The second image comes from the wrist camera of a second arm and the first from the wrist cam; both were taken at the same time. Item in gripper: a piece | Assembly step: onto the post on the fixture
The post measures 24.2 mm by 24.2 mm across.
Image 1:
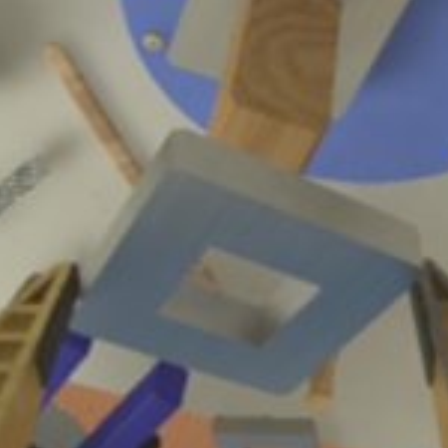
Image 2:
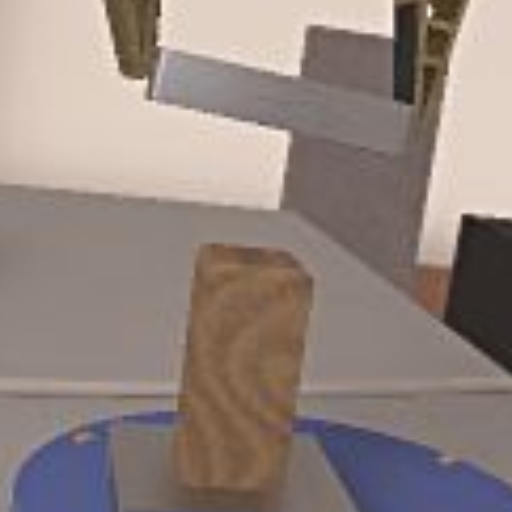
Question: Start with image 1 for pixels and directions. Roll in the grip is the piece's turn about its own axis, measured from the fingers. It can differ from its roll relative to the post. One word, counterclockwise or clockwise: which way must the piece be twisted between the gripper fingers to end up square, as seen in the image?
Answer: counterclockwise
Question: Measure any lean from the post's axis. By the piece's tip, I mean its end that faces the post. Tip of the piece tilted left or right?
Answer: Left
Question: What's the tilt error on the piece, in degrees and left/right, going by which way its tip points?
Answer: 6° left
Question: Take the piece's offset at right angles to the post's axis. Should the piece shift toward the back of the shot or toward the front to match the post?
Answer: Toward the front
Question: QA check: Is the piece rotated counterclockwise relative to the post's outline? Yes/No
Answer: No
